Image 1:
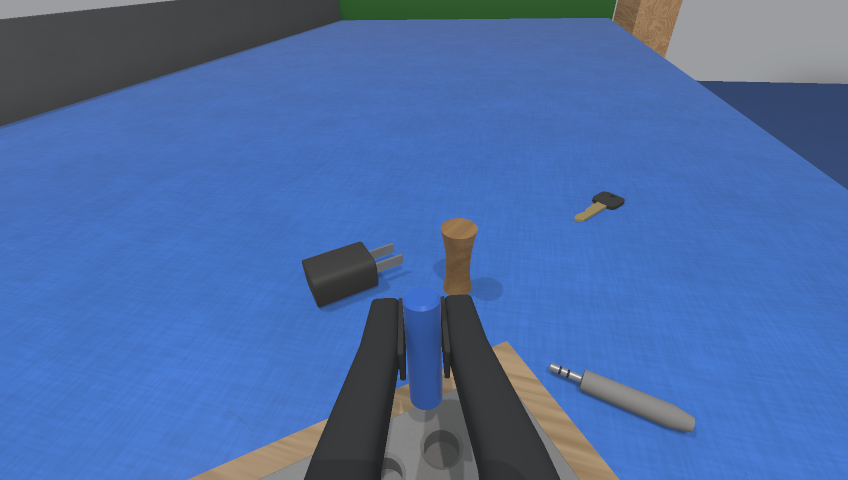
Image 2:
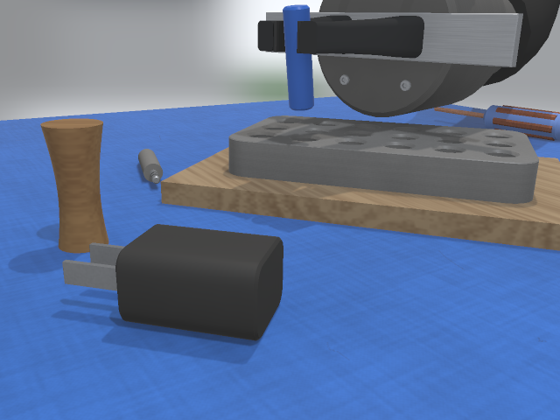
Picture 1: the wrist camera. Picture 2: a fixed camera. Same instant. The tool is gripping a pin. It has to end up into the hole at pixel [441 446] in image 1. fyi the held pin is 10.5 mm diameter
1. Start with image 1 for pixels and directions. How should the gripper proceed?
Tilt the pin's top 8° toward the viewer, pivoting on its bottom. Shift the pin 5 mm to the right and 8 mm toward the viewer. Then push it straight in.
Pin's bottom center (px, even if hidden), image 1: (426, 397)
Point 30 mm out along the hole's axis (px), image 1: (441, 393)
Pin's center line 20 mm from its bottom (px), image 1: (424, 351)
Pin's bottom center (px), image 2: (301, 108)
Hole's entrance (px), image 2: (305, 138)
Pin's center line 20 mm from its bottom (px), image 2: (298, 59)
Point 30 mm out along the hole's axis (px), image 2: (307, 67)
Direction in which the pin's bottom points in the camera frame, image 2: [0.07, 0.91, 0.41]
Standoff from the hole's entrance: 14 mm
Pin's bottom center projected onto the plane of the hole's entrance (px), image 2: (300, 142)
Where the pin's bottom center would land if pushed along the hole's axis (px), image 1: (427, 421)
